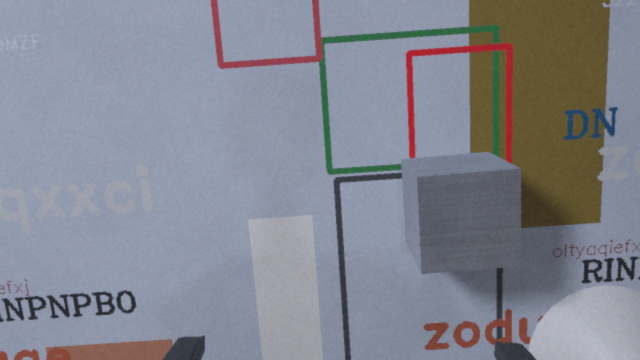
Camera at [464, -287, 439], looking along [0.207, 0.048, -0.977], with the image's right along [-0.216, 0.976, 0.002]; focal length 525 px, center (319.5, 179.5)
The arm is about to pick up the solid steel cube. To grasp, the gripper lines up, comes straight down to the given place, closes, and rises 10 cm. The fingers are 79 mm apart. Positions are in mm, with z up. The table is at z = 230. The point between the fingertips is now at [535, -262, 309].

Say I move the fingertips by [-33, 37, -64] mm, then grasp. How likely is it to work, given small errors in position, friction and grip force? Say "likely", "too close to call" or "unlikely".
likely

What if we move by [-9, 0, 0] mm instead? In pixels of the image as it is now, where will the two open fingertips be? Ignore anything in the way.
[211, 313] and [503, 319]

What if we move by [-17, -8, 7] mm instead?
[179, 288] and [491, 294]

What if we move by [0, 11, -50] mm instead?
[263, 278] and [478, 282]
